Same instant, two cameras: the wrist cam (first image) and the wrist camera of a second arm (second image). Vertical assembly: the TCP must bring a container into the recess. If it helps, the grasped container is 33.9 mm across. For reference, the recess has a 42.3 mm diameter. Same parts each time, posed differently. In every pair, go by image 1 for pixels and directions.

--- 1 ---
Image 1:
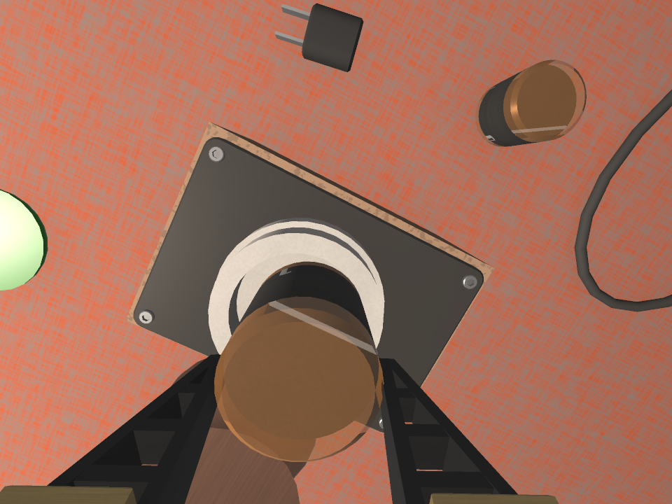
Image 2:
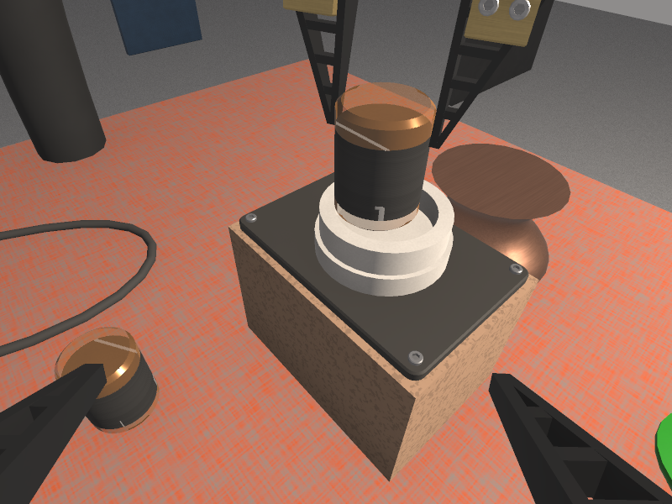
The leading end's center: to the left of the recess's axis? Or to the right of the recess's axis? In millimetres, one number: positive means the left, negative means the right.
-3.3
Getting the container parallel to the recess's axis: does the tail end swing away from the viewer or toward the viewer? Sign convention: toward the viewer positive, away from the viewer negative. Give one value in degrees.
-1
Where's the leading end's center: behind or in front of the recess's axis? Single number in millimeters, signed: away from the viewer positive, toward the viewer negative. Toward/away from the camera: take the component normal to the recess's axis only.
-2.8
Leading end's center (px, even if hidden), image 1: [308, 313]
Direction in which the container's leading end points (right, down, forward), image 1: [-0.03, -0.19, 0.98]
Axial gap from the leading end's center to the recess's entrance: 0.4 mm

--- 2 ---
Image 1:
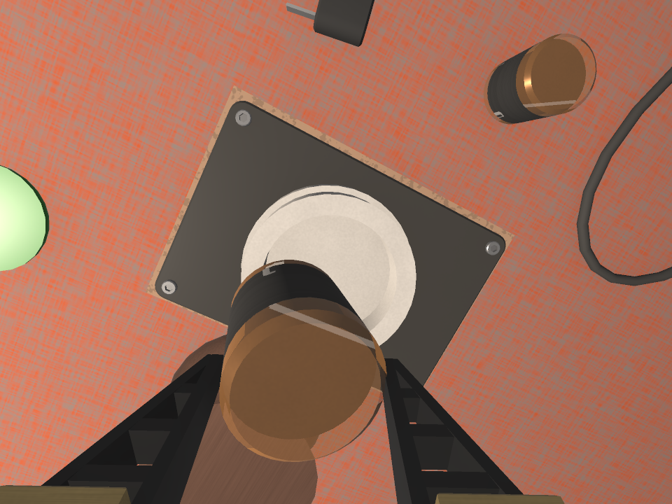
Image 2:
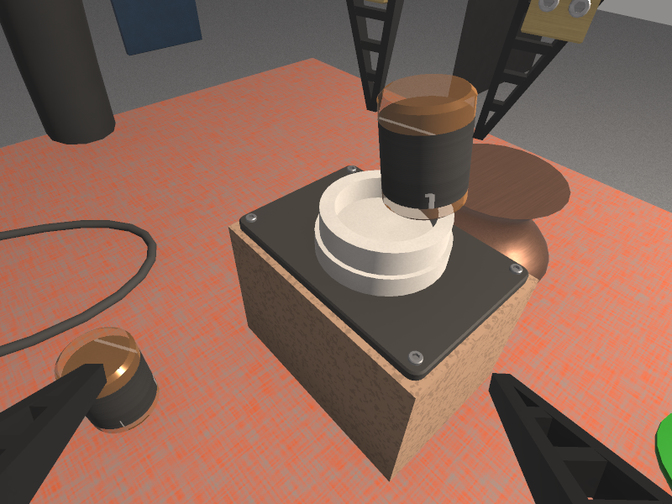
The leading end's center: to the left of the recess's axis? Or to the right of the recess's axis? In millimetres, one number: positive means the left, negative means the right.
+13.1
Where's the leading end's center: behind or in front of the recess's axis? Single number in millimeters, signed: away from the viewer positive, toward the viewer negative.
+8.6
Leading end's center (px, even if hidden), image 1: [287, 311]
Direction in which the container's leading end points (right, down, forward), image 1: [-0.22, -0.22, 0.95]
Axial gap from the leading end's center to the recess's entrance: 2.4 mm

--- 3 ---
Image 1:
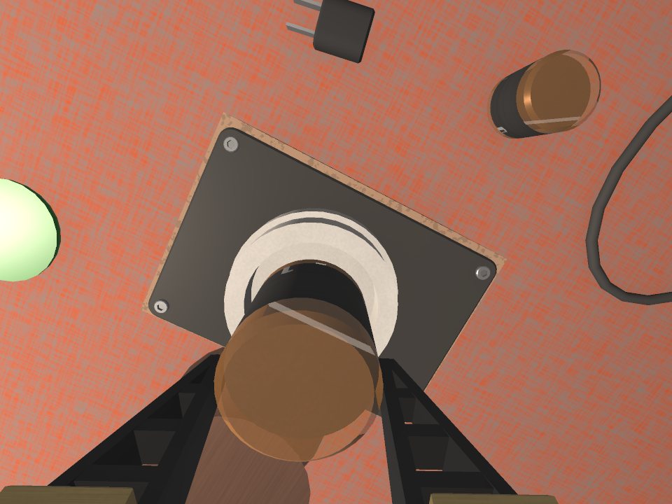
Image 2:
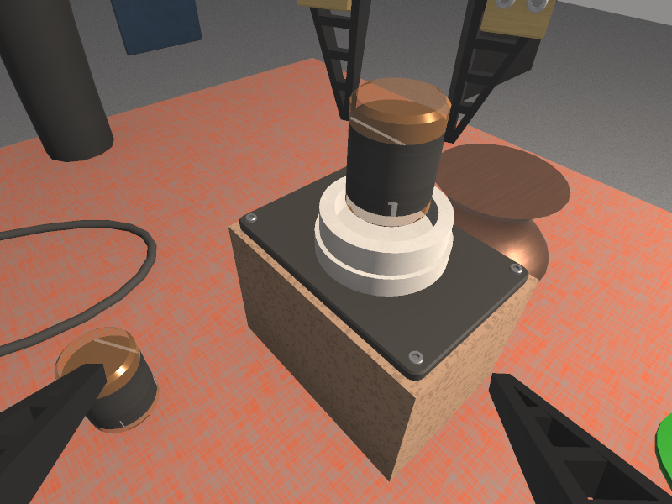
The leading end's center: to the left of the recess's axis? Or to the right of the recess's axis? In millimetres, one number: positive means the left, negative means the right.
0.0
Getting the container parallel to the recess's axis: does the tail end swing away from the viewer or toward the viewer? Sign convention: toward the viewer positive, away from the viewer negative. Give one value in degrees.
0
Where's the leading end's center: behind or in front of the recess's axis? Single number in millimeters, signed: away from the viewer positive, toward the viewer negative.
0.0
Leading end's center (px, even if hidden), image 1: [310, 310]
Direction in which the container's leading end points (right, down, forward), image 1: [-0.01, -0.22, 0.98]
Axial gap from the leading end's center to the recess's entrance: 1.8 mm

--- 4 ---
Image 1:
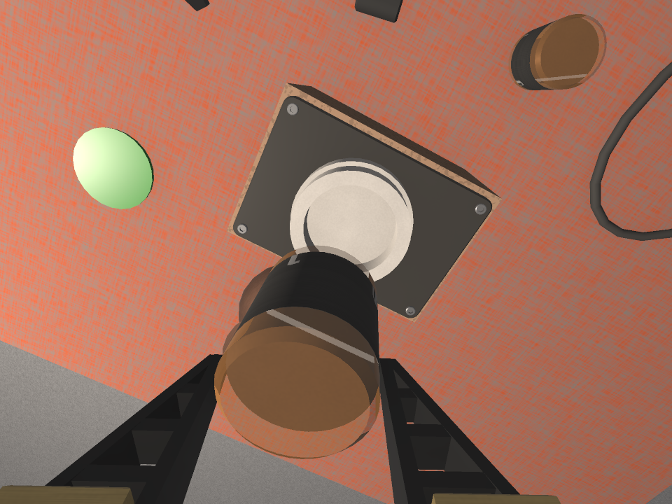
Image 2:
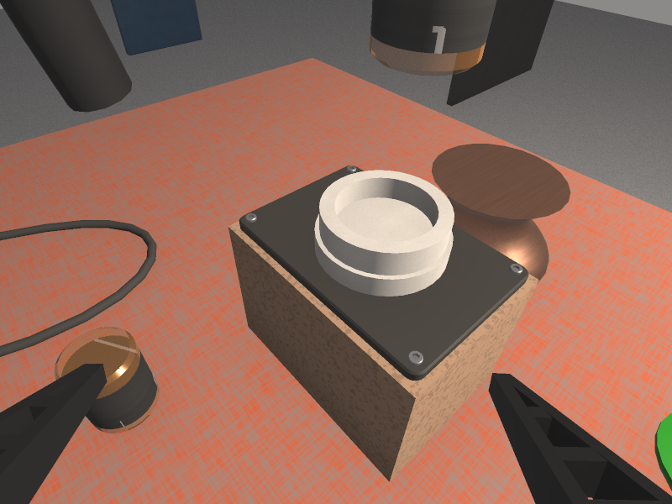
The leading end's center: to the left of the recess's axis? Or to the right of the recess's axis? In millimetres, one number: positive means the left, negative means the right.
+5.6
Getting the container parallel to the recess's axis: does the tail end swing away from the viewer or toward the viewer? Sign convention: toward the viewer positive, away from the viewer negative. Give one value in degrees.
0
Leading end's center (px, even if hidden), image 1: [321, 294]
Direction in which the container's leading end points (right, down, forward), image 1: [0.09, -0.38, 0.92]
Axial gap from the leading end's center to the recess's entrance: 59.5 mm

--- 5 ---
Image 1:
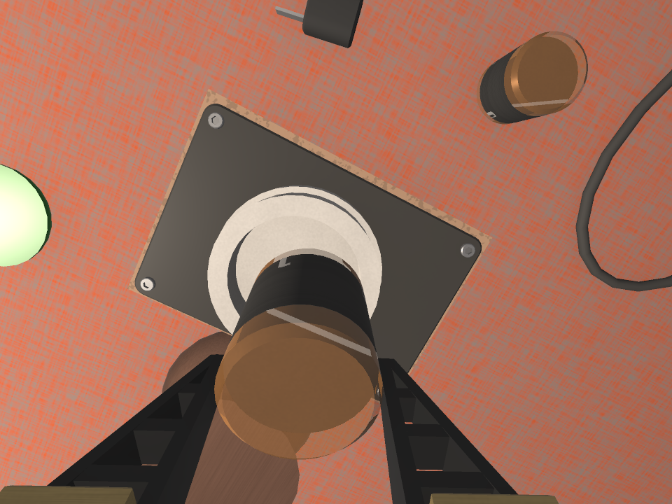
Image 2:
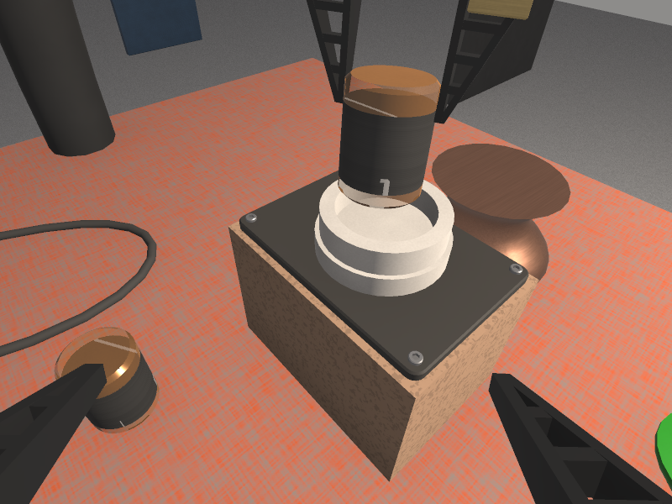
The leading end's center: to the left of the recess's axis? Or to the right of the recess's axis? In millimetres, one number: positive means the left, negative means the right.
-5.5
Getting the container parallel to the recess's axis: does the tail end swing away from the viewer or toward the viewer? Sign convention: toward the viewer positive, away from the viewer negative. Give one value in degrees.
+7
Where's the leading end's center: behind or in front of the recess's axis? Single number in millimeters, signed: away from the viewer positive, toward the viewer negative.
+2.3
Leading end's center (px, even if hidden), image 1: [308, 297]
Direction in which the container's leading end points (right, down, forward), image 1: [-0.02, -0.35, 0.94]
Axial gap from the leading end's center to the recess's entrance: 4.5 mm

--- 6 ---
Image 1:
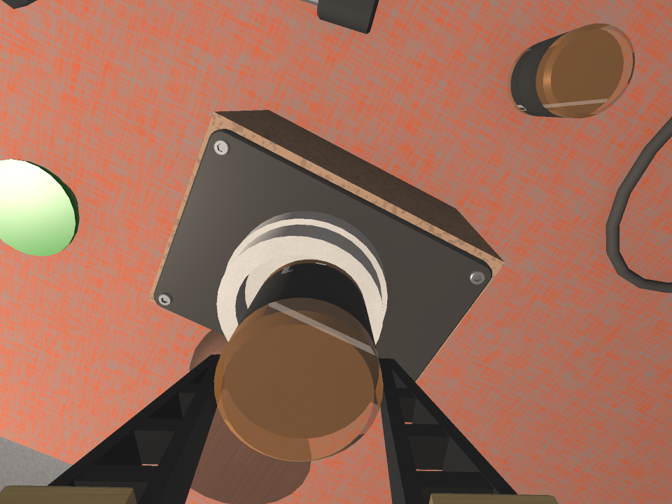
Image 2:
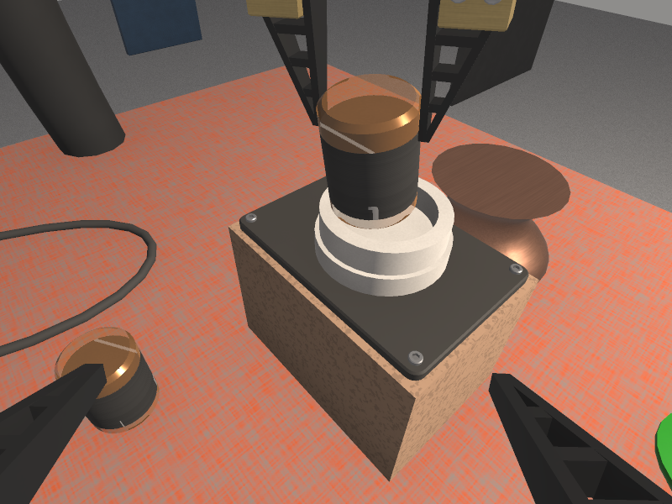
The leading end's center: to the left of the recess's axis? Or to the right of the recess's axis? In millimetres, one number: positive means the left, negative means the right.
-3.2
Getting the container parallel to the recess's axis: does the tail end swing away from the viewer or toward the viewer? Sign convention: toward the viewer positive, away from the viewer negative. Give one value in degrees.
-9
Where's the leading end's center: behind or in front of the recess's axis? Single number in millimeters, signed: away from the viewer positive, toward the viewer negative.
-5.6
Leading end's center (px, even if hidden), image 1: [310, 310]
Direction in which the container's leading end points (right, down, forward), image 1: [-0.01, -0.22, 0.98]
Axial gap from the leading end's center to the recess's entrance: 4.5 mm
